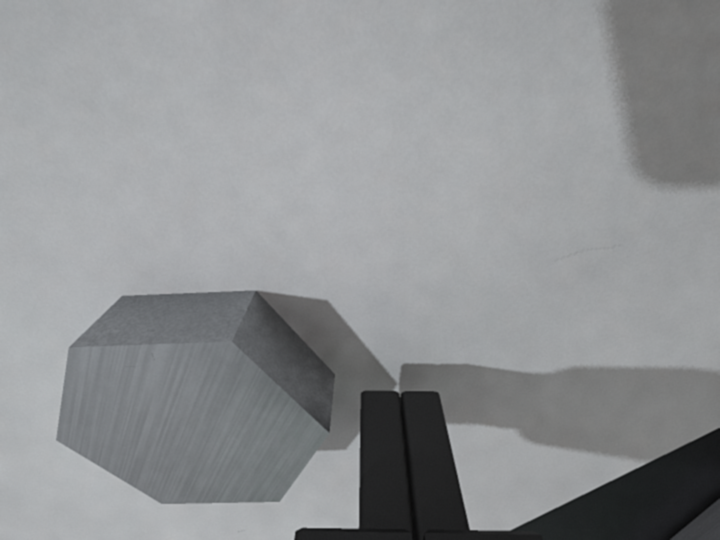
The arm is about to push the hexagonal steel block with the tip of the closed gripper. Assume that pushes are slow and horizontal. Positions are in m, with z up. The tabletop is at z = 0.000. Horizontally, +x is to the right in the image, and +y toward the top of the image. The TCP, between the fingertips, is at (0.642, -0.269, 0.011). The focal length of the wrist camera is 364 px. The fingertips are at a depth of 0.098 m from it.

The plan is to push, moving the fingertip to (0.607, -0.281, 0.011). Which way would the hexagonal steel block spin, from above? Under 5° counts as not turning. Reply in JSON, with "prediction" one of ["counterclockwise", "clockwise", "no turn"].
{"prediction": "clockwise"}

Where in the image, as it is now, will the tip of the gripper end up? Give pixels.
(273, 435)

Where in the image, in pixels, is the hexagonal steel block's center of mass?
(205, 404)

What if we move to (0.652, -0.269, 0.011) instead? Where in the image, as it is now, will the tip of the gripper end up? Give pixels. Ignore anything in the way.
(437, 409)

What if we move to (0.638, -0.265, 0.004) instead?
(384, 375)

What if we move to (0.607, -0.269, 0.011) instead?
(270, 407)
